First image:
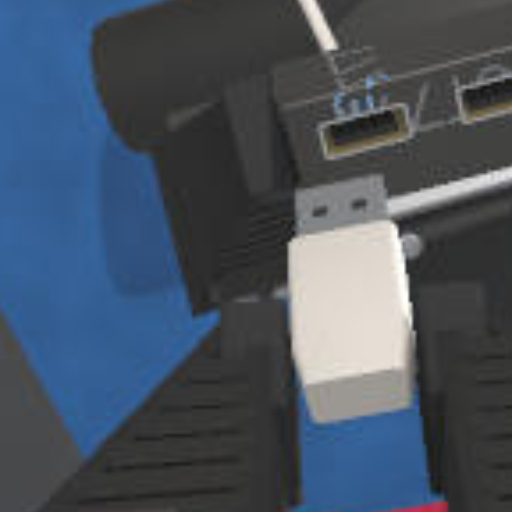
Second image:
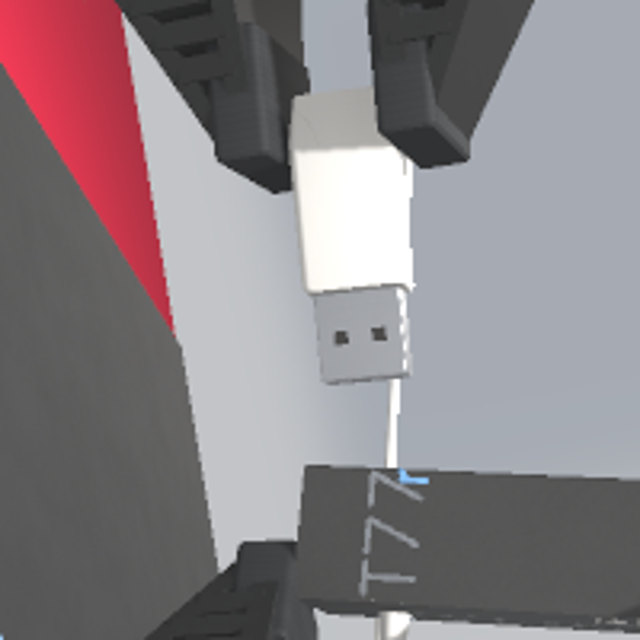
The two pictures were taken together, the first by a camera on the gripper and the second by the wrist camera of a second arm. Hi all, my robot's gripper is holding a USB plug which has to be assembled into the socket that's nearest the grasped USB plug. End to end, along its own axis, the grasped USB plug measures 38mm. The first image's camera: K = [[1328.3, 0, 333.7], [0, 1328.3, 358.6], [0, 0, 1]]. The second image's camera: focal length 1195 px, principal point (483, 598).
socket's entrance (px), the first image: (365, 131)
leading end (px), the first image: (341, 194)
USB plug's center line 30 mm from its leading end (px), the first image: (354, 348)
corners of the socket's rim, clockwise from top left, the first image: (321, 127), (403, 105), (409, 135), (328, 156)
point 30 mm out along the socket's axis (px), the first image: (403, 220)
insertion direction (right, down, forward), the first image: [-0.14, -0.52, 0.84]
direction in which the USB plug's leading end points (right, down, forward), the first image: [-0.05, -0.71, 0.70]
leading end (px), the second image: (367, 379)
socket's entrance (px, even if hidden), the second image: (405, 487)
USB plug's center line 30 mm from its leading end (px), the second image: (346, 159)
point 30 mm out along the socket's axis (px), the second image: (423, 279)
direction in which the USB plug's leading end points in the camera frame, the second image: [0.09, 0.99, 0.07]
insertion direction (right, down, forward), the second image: [-0.07, 0.99, -0.12]
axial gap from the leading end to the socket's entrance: 1.5 cm
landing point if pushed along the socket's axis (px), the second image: (358, 483)
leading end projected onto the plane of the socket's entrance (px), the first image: (326, 152)
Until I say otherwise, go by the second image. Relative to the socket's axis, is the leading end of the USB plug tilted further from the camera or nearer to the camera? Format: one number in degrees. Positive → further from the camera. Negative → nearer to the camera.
10
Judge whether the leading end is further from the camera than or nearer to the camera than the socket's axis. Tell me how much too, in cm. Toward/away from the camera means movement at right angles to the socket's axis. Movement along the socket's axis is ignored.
0.0 cm
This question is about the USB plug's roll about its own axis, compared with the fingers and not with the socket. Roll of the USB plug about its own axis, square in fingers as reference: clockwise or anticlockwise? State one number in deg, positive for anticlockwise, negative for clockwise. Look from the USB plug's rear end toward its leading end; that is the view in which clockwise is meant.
8
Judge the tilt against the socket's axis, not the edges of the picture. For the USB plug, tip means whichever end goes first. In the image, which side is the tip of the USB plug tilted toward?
Right
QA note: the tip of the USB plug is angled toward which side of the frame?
Right
